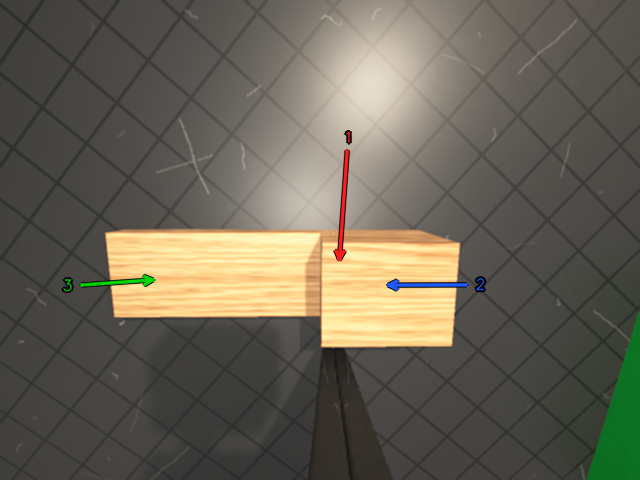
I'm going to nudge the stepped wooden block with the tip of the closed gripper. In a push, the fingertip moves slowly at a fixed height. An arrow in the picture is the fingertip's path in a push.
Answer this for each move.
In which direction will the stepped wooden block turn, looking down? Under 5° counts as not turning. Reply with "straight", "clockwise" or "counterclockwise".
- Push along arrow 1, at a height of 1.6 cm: clockwise
